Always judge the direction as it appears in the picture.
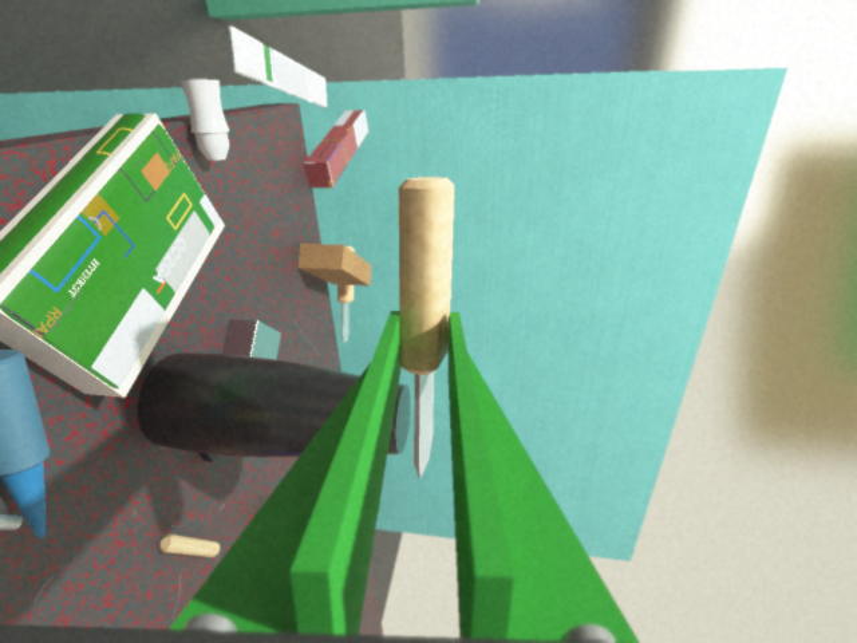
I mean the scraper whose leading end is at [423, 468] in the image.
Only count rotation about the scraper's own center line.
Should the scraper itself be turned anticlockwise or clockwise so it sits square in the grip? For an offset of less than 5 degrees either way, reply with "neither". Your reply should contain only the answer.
Anticlockwise
